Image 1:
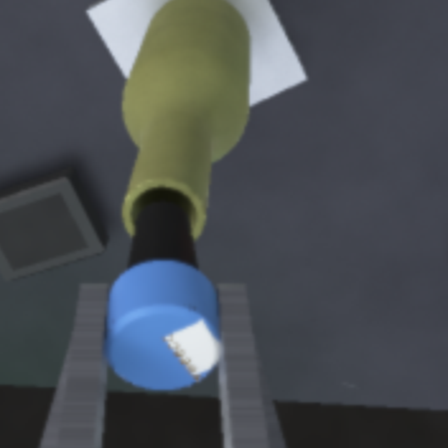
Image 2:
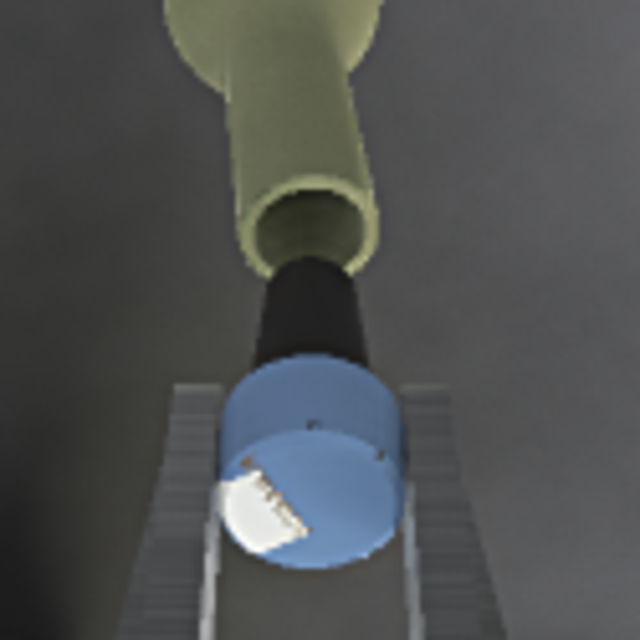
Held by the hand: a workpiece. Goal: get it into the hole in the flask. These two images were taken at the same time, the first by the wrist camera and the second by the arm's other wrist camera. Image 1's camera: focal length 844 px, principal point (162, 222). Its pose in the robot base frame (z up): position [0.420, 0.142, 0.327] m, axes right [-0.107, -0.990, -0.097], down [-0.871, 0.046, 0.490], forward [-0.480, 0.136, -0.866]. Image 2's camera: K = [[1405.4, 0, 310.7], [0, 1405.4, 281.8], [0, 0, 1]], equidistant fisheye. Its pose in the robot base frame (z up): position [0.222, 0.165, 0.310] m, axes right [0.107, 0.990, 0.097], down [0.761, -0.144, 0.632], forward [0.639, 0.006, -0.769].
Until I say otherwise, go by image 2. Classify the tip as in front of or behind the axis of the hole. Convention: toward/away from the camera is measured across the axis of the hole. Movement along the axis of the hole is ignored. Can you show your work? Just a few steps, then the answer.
Image 2: tip at (311, 294), hole at (310, 234)
Image 1: tip at (162, 224), hole at (163, 216)
Let g be the gap along the axis, d the offset away from image 2's camera, and s the offset to the right in image 2
s ≈ -1.0 mm
In image 2 it looks 7.4 mm out along the axis: 0.61 g + 0.79 d = 7.4
In image 1 it looks 1.8 mm out along the axis: 0.49 g - 0.83 d + 0.25 s = 1.8
Solving: g = 8.7 mm, d = 2.7 mm
=> Behind
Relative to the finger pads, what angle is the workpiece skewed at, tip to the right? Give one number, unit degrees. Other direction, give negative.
0
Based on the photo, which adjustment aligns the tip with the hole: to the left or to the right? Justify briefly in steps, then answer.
Tip at (311, 294), hole at (310, 234)
Gap along the axis ≈ 8.7 mm
Pushed straight in, it lands at (304, 252)
Its miss has a component of 7.8 px to the left
Scale that way ≈ 7.73 px/mm
Offset = 7.8 / 7.73 = 1.0 mm
=> Right
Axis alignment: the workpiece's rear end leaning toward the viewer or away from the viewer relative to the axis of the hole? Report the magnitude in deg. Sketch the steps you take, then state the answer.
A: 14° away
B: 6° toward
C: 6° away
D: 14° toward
Tip at (311, 294)
30 mm back along its center line: (311, 453)
If it were straight, that would be at (337, 469)
The difference has a component of 18.3 px toward the viewer
At about 6.24 px/mm, that's 18.3 / 6.24 = 2.9 mm
Its rear end leans asin(2.9 / 30) = 6° that way, so its tip points away from the viewer
=> B
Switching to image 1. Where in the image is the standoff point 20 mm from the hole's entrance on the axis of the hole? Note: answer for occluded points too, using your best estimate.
(153, 264)
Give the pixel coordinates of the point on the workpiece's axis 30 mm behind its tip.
(162, 319)
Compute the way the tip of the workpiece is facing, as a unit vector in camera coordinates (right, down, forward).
[0.00, -0.57, 0.82]
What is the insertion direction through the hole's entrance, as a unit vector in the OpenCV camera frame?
[0.10, -0.49, 0.87]
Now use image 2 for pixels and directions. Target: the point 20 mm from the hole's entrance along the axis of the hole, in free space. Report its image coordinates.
(326, 337)
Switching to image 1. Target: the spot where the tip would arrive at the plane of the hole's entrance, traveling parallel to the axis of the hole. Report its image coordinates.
(166, 205)
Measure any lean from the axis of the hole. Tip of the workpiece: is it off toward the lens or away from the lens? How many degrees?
Toward the lens, 4°
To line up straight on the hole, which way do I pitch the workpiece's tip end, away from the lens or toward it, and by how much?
Away from the lens, 4°
